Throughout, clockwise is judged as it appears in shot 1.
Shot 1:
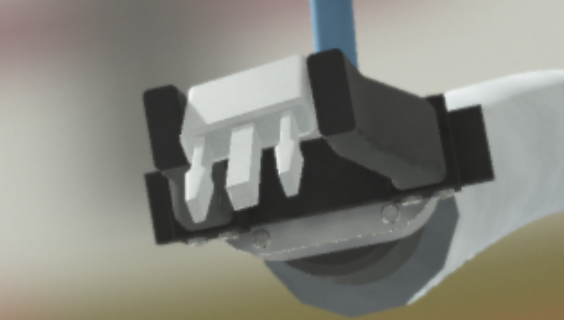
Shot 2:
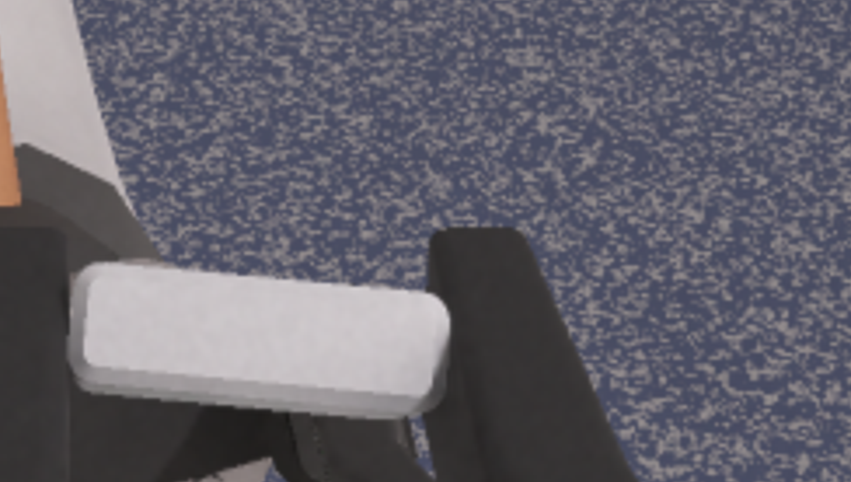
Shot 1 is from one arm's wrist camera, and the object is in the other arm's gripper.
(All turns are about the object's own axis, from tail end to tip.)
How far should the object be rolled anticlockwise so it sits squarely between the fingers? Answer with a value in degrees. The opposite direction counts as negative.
-5

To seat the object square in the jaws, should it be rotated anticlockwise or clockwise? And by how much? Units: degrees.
clockwise, 5 deg

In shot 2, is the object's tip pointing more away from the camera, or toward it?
away
